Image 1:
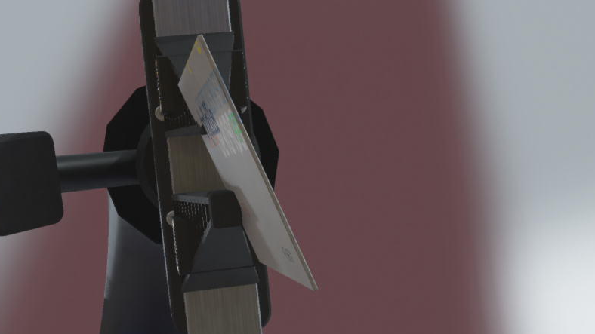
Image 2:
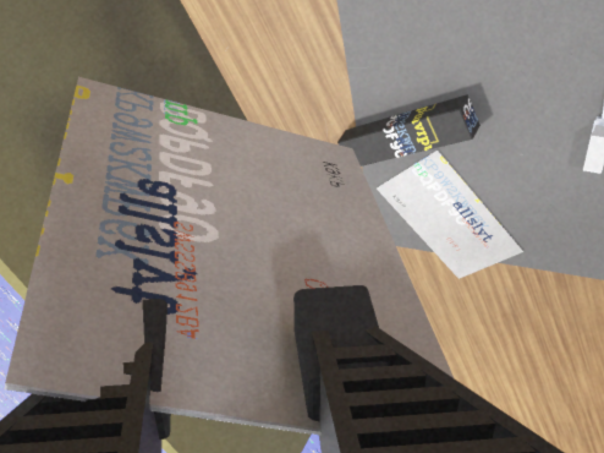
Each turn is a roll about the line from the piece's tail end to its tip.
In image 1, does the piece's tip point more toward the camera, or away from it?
Toward
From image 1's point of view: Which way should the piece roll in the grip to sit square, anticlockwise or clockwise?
Clockwise
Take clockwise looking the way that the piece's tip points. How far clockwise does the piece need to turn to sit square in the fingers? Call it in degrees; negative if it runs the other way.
-19
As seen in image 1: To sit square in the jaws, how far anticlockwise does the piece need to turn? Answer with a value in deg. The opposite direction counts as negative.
-19
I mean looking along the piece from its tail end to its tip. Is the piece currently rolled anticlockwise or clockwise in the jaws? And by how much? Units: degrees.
19 degrees clockwise
